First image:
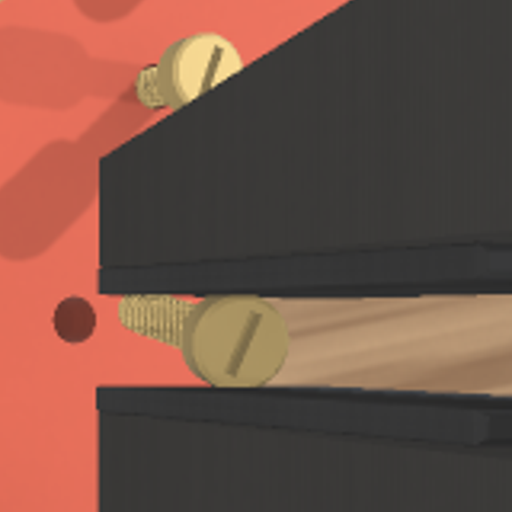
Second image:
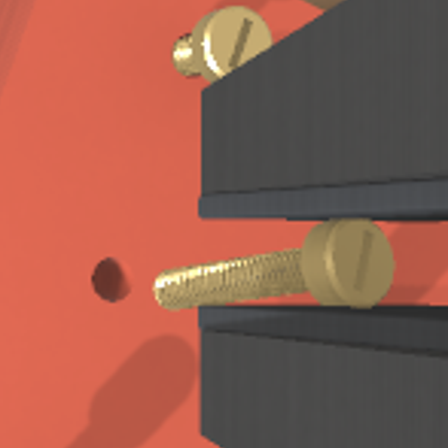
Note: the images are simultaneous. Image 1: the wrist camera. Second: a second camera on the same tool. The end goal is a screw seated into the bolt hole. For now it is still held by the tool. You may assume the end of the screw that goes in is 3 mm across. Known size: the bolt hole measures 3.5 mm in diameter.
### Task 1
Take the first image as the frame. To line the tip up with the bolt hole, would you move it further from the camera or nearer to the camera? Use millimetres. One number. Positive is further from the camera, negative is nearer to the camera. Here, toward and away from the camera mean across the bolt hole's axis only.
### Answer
0.0

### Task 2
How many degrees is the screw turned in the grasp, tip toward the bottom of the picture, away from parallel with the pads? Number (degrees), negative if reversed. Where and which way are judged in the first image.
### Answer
-7

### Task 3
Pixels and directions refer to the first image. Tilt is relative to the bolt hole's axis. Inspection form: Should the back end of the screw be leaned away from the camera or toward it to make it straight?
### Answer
The back end should be leaned 12° away from the camera.

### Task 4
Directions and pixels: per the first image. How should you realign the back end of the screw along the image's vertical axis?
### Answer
Tilt it up

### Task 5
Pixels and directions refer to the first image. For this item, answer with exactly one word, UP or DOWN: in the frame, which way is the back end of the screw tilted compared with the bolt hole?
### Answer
DOWN
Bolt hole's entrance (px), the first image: (74, 320)
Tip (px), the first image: (138, 310)
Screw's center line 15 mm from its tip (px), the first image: (222, 337)
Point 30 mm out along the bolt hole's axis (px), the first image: (337, 316)
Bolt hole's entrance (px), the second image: (112, 279)
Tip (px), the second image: (168, 290)
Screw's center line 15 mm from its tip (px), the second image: (326, 266)
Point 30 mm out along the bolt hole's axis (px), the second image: (347, 288)
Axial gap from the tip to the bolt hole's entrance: 8.8 mm
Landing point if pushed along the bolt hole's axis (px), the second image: (112, 287)
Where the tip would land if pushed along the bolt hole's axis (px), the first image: (74, 311)

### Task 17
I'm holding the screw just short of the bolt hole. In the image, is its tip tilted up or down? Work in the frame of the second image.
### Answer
Down
